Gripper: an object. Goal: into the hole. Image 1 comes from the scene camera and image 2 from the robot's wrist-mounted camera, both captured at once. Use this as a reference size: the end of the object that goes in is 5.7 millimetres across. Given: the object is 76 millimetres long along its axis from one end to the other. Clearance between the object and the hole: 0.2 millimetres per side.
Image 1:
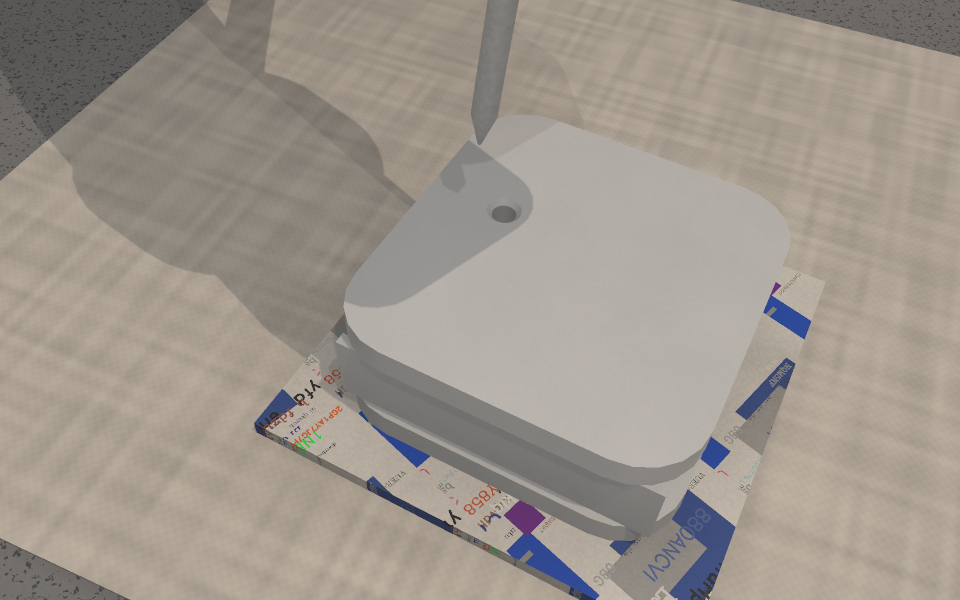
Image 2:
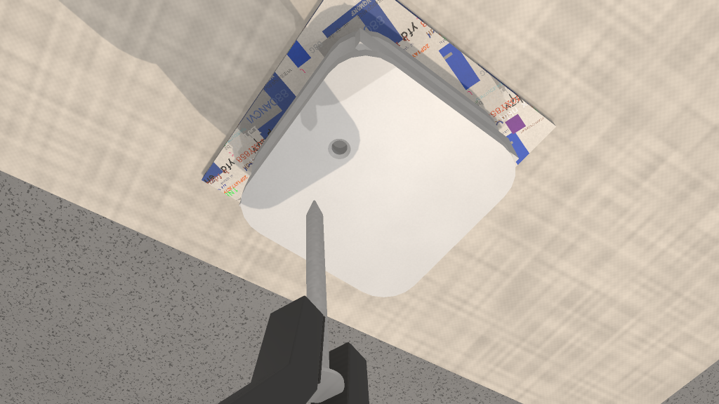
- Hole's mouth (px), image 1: (504, 210)
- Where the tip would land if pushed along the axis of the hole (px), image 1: (475, 232)
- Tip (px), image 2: (314, 201)
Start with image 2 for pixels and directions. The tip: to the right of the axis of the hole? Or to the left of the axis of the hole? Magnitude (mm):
Left, 7.2 mm
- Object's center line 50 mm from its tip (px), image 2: (316, 307)
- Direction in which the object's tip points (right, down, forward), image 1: [-0.12, 0.58, 0.81]
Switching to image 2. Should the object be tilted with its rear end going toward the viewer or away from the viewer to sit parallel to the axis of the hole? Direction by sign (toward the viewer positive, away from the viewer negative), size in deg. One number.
5
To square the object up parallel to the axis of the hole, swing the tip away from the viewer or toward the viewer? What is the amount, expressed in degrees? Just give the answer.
Away, 5°
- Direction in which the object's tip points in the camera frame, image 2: [-0.08, -0.59, 0.80]
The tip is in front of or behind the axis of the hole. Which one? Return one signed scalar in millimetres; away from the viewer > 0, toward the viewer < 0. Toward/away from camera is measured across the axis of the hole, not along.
7.5
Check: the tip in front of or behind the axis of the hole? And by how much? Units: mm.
Behind, 7.5 mm
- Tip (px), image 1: (479, 143)
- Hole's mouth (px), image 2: (339, 149)
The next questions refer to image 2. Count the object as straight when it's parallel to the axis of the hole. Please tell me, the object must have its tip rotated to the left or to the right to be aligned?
To the right.
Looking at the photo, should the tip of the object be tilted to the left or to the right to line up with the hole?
To the right.
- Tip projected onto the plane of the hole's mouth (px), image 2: (319, 164)
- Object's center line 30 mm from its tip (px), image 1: (498, 30)
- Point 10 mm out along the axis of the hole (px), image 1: (506, 180)
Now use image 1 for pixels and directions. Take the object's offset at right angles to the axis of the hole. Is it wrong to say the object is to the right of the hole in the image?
Yes
